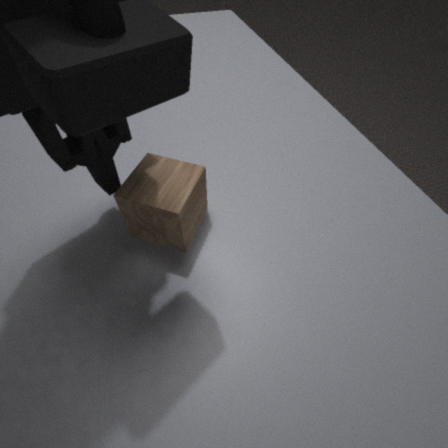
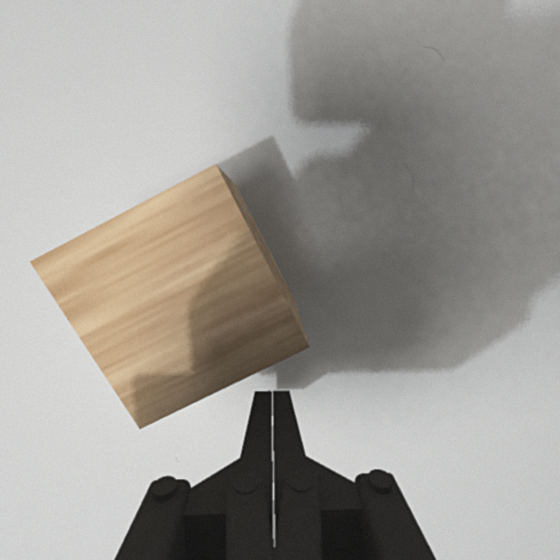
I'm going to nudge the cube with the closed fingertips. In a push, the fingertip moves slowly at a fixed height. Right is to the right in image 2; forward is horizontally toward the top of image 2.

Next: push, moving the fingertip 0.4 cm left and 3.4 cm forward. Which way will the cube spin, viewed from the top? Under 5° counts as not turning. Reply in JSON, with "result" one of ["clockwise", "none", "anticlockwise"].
{"result": "anticlockwise"}

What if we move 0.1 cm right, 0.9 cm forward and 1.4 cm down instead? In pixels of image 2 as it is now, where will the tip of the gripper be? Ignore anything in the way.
(275, 373)
